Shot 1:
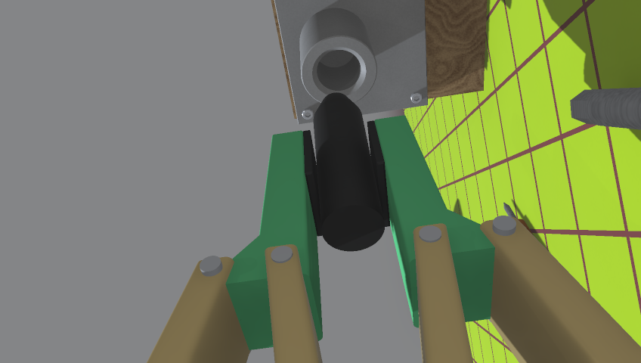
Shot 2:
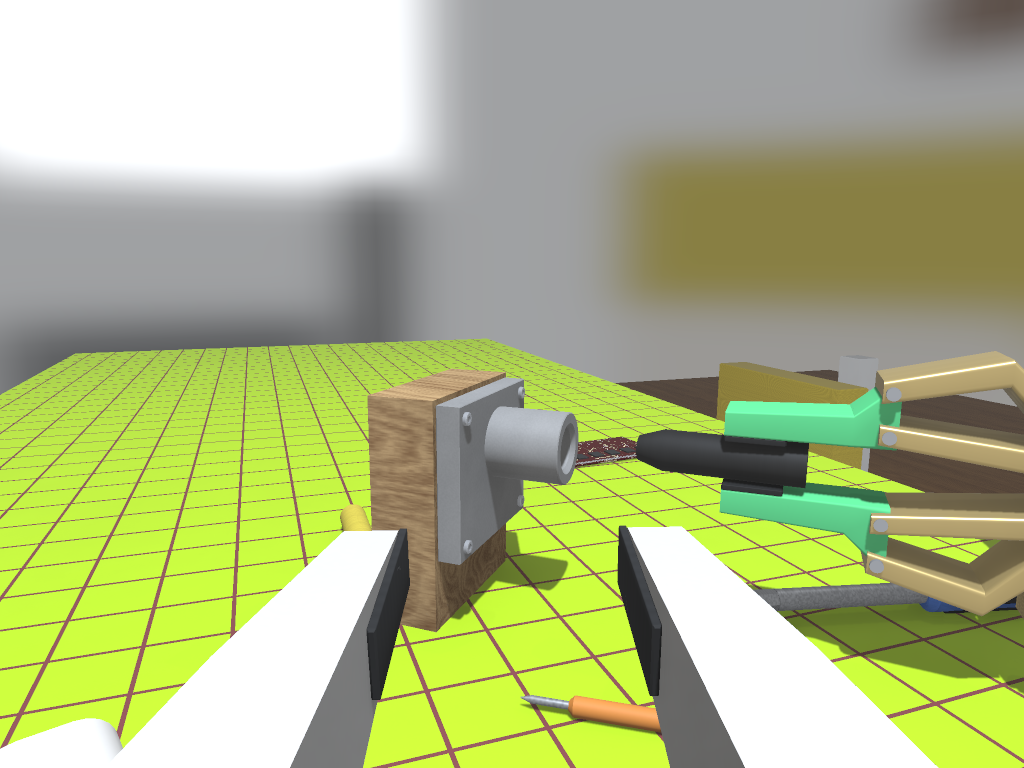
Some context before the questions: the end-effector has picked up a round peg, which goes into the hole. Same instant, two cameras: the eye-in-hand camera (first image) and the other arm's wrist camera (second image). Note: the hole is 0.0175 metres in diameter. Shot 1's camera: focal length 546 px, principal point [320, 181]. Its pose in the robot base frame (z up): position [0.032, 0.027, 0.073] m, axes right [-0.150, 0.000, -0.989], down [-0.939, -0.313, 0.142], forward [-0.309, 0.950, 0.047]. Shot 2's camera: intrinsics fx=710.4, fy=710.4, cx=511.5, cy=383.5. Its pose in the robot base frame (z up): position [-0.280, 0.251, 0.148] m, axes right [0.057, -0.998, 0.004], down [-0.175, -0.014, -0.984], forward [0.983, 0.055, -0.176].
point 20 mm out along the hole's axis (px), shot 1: [343, 96]
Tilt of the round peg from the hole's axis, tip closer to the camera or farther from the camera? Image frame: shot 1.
closer
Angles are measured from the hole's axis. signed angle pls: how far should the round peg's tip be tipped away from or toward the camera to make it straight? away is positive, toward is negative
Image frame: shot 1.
+2.3°
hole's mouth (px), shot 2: [568, 448]
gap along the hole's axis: 2.89 cm
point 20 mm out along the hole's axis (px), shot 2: [615, 453]
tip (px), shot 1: [335, 105]
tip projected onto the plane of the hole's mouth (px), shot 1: [330, 69]
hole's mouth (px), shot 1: [339, 72]
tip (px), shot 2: [639, 447]
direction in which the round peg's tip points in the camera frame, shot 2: [-0.91, -0.07, 0.40]
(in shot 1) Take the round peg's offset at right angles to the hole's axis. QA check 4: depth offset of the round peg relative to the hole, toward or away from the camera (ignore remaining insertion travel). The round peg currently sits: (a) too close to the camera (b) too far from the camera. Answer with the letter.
a
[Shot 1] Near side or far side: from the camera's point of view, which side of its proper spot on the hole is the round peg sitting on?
Near side
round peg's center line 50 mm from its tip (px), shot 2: [771, 461]
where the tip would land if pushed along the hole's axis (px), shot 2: [569, 440]
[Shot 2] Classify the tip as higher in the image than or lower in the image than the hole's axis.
higher
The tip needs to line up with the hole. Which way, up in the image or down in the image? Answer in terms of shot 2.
down
